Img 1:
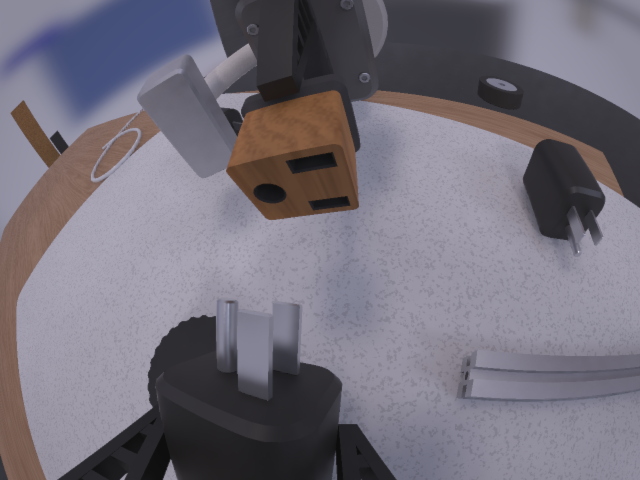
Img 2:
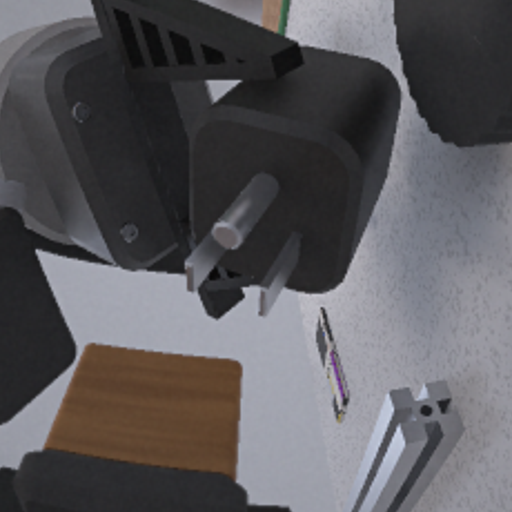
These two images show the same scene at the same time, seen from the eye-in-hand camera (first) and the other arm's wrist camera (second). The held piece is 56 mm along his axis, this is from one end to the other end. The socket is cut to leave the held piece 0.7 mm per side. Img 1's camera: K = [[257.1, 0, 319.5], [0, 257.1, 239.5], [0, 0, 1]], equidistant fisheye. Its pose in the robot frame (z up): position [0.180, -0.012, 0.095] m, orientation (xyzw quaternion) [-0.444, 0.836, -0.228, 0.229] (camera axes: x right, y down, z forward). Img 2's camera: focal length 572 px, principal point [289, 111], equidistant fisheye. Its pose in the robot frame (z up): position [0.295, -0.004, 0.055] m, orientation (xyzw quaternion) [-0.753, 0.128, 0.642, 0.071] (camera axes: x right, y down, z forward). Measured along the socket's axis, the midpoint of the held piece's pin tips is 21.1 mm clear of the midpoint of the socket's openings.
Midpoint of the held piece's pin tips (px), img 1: [250, 303]
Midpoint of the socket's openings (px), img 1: [296, 189]
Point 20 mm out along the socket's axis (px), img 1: [287, 288]
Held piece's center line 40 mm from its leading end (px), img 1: [254, 457]
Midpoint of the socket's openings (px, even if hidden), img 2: [165, 411]
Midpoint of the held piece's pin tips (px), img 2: [224, 267]
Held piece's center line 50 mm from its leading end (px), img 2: [321, 132]
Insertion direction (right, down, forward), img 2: [0.01, 0.31, -0.95]
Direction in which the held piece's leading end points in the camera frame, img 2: [-0.34, 0.38, -0.86]
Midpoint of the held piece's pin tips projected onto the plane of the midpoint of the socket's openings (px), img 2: [210, 361]
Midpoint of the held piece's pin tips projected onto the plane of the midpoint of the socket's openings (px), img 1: [263, 212]
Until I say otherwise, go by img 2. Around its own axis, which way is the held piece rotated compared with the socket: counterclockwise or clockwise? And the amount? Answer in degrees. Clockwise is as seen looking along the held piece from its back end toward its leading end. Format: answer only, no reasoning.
Counterclockwise, 1°
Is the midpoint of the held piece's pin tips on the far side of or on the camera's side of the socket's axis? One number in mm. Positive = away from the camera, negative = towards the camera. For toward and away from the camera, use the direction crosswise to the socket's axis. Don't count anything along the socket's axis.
-11.2
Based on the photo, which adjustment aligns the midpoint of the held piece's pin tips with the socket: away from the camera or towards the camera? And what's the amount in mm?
Away, 11.2 mm
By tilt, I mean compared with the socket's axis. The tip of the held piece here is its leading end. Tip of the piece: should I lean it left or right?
Right.
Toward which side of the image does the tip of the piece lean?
Left
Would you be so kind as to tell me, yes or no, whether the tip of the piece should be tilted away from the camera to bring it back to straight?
No
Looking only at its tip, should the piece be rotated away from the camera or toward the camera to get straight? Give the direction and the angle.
Toward the camera, 10°
